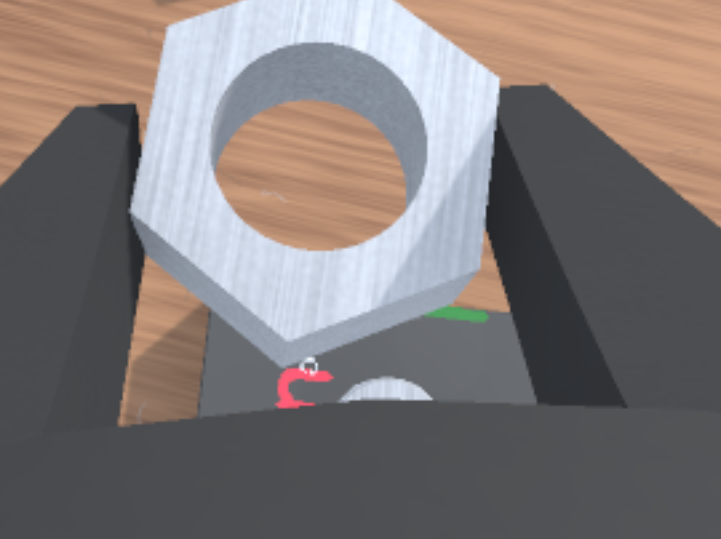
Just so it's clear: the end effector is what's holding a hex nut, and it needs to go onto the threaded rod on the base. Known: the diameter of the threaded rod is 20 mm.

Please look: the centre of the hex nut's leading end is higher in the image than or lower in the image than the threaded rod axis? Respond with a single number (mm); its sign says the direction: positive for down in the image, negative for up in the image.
-19
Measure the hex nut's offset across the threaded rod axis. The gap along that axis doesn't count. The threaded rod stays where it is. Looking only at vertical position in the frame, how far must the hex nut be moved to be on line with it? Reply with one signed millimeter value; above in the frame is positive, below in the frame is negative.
-19 mm
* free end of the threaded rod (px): [389, 437]
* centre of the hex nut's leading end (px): [309, 191]
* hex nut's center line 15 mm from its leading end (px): [317, 149]
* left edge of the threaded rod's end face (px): [333, 437]
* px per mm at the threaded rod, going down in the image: 6.4
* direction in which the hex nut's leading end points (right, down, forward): [0.00, 0.36, 0.93]
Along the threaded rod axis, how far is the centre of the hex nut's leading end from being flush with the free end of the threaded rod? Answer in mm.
Can't tell exactly from nearly end-on: roughly 76 to 100 mm. A look from the side would settle it.
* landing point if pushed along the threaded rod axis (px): [282, 318]
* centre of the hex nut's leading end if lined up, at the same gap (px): [484, 379]
